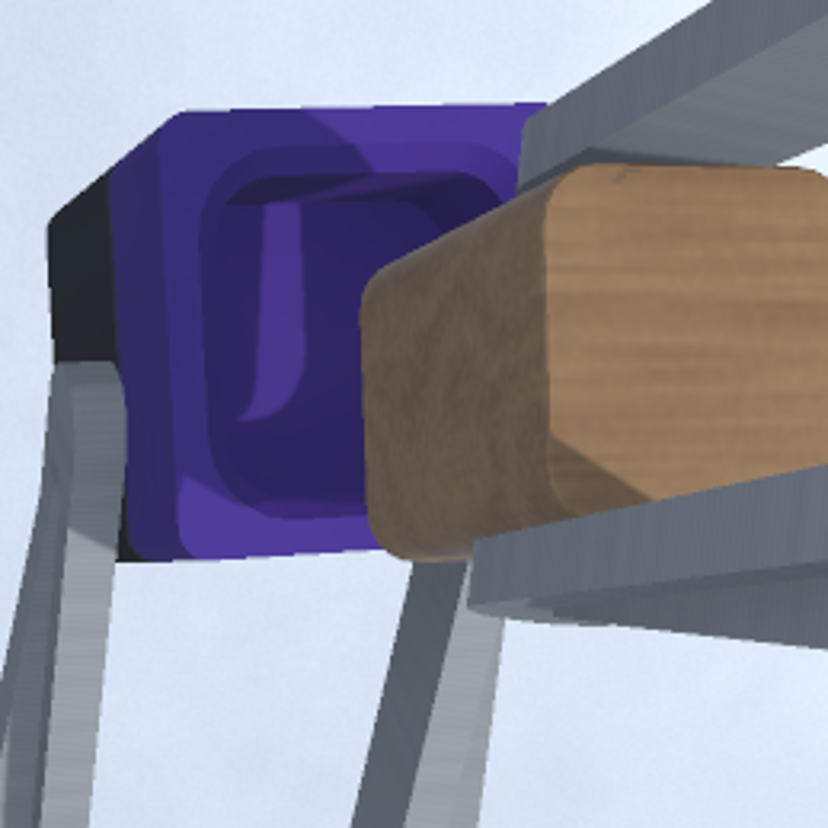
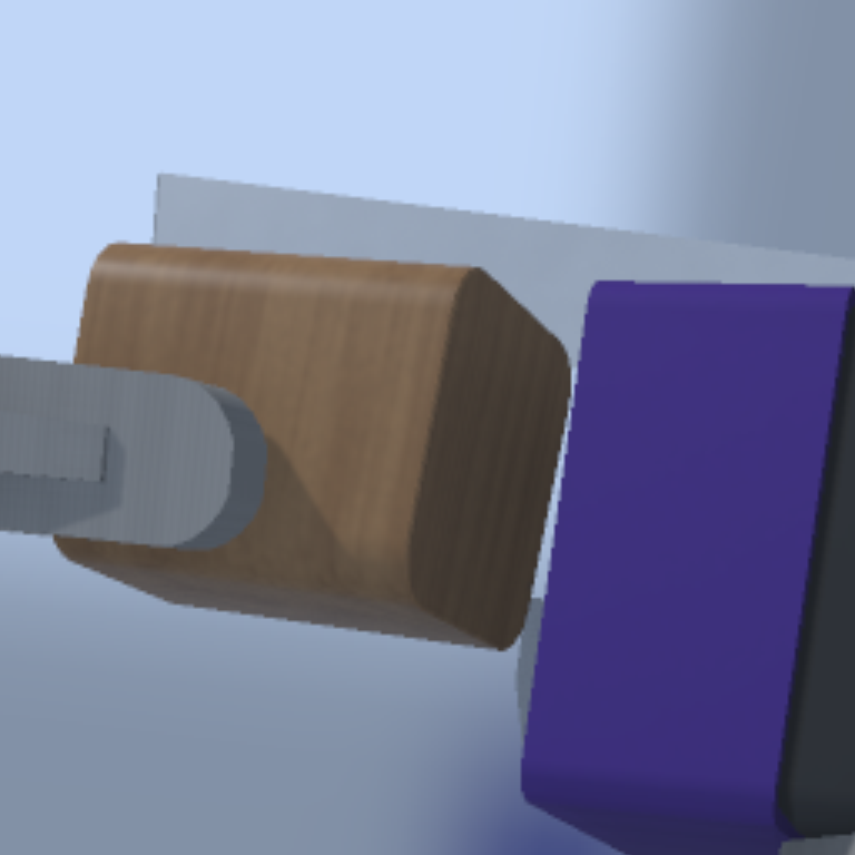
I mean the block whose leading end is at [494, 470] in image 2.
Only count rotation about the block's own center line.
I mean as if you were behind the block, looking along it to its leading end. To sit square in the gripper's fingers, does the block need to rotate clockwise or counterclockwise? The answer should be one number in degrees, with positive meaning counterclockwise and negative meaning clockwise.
-9
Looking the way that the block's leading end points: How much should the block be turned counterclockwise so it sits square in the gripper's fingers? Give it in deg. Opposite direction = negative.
-9
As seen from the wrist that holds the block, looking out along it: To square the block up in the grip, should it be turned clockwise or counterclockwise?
Clockwise
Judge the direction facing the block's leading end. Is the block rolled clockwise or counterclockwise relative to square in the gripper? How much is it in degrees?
9° clockwise
